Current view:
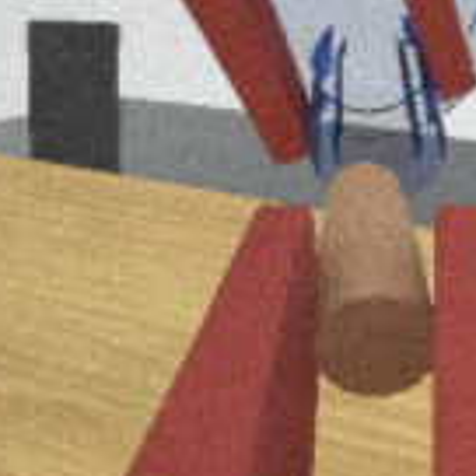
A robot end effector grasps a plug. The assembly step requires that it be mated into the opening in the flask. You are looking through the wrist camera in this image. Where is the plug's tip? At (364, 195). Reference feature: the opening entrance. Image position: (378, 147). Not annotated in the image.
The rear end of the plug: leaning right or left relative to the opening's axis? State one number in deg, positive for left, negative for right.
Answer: 0
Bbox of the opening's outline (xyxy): [333, 106, 422, 187]
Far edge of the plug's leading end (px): (367, 227)
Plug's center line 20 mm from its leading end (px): (371, 282)
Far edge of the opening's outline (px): (380, 187)
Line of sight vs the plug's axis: 29 degrees
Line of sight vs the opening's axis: 26 degrees
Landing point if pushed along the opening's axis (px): (362, 154)
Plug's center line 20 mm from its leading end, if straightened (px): (371, 282)
